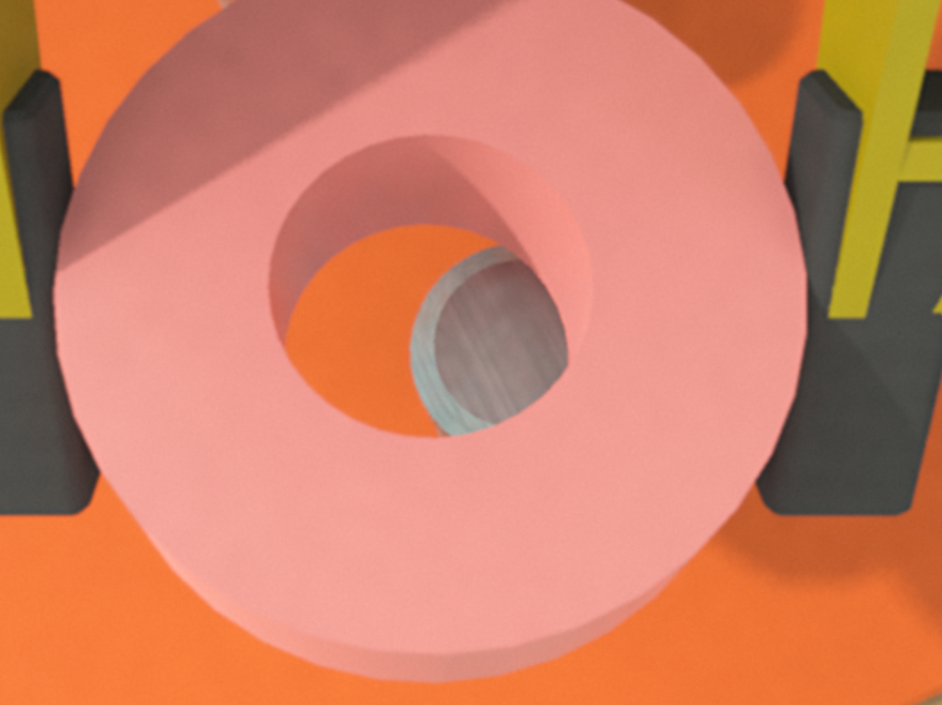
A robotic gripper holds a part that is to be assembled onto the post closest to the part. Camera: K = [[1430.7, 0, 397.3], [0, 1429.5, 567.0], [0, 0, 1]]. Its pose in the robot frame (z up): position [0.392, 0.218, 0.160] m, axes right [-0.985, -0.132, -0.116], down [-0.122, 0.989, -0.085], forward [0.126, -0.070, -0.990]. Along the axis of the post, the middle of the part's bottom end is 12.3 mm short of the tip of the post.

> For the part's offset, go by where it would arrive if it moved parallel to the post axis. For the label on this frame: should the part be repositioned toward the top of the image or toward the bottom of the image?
Top
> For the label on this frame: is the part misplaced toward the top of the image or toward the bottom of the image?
Bottom
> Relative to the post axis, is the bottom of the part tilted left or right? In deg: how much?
Left, 7°
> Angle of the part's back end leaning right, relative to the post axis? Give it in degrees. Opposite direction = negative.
+7
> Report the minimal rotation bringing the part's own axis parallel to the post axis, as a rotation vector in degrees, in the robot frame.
[-8, 6, 0]
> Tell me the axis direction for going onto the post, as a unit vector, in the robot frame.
[0.00, 0.00, -1.00]
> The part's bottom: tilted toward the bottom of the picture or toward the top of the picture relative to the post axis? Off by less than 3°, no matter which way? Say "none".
Down
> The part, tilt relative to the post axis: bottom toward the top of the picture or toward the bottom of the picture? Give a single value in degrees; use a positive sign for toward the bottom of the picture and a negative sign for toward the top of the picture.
+7
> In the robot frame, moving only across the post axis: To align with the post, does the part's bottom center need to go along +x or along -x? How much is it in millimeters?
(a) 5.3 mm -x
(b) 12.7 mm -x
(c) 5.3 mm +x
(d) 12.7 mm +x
a
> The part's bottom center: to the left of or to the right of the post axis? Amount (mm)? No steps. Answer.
Left, 5.8 mm
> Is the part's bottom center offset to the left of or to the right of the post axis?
Left
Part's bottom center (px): x=426, y=356
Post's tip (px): x=518, y=343
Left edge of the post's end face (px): x=433, y=345
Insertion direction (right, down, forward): [0.12, 0.09, 0.99]
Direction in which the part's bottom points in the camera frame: [0.00, 0.21, 0.98]
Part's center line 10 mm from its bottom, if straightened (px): x=410, y=317
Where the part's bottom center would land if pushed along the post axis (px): x=442, y=393
